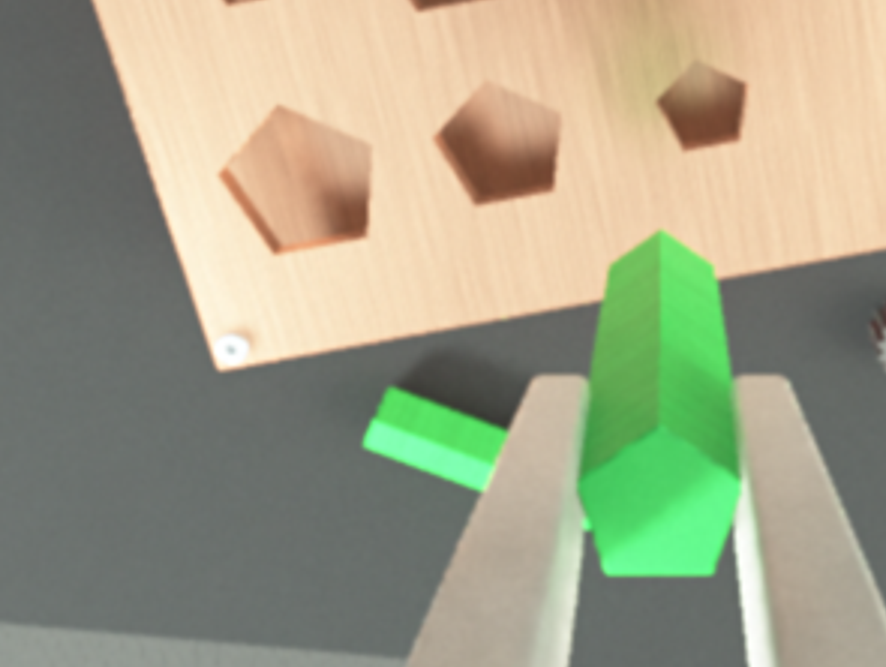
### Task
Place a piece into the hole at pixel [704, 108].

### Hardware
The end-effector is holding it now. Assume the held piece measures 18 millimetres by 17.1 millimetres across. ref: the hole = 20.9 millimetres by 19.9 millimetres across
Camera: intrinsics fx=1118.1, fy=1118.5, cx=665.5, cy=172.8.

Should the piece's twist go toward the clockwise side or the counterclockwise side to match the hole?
counterclockwise
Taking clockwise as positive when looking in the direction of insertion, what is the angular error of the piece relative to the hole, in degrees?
11°
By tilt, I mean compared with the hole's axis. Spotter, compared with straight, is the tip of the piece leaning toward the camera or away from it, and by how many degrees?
Away from the camera, 4°
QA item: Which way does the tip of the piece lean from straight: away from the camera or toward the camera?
The tip leans 4° away from the camera.
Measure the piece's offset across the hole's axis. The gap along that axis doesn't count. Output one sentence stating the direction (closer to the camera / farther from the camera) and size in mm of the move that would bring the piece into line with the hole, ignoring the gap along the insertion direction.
Move it 15 mm closer to the camera.
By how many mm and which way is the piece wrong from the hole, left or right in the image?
12 mm left
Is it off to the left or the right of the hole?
left
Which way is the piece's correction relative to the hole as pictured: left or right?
Right
